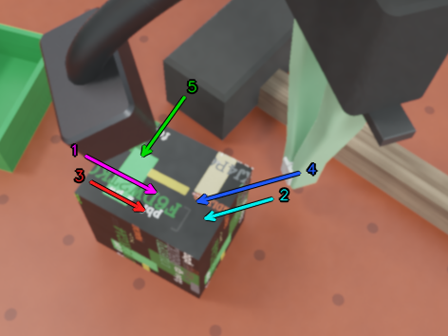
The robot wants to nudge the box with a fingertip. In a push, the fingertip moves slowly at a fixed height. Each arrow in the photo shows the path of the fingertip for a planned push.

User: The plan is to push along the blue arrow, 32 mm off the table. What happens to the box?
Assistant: It slides, and turns clockwise by about 10° (seen from above).
